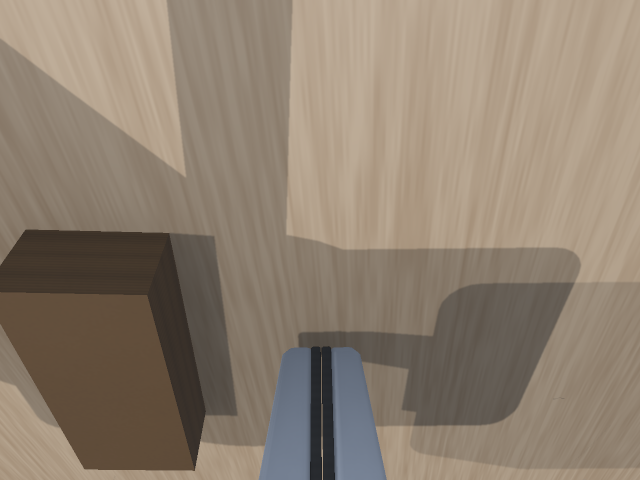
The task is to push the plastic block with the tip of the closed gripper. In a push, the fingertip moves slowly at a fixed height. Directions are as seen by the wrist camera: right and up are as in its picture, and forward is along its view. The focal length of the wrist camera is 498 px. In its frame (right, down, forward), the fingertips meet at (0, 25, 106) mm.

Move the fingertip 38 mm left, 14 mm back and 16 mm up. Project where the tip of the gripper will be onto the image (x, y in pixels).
(116, 288)

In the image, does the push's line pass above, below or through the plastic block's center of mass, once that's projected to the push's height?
Above it

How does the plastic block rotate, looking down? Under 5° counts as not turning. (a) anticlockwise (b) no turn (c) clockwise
a
